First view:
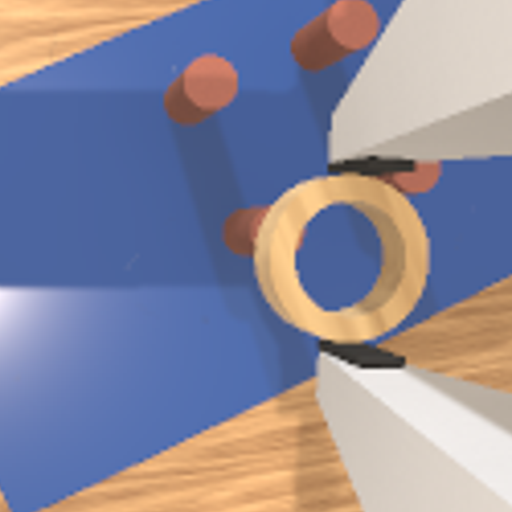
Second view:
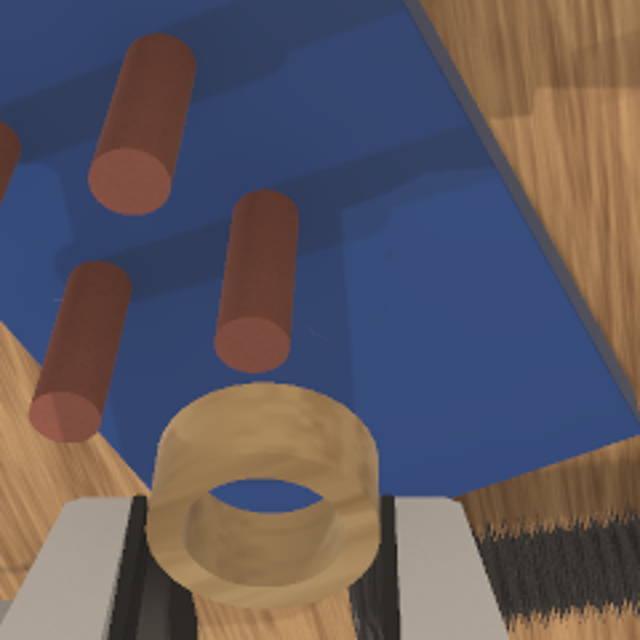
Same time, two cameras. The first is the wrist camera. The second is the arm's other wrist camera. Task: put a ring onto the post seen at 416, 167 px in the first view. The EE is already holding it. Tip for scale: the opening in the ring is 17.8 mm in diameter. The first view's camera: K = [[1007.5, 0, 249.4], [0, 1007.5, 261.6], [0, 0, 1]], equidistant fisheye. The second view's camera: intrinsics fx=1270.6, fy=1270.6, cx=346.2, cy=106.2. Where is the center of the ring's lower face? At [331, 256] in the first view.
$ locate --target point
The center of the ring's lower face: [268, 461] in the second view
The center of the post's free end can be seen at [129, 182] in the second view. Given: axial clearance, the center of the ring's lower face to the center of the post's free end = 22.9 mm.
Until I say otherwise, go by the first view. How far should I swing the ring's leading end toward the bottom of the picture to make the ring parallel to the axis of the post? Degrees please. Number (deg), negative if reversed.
+1

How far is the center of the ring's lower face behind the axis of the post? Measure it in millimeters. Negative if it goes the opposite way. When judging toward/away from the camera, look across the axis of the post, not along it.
-25.0

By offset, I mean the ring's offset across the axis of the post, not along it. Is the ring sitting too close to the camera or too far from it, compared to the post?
Too close
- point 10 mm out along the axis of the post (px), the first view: [436, 163]
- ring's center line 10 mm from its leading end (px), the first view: [350, 258]
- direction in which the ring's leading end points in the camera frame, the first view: [-0.22, -0.04, 0.98]
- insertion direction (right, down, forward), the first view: [-0.21, -0.03, 0.98]
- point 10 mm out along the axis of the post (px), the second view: [116, 233]
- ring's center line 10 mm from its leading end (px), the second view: [263, 532]
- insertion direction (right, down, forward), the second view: [0.01, -0.54, 0.84]
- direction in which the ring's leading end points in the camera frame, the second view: [0.00, -0.53, 0.85]
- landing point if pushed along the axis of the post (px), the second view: [279, 326]
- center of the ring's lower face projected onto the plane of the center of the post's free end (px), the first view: [295, 253]
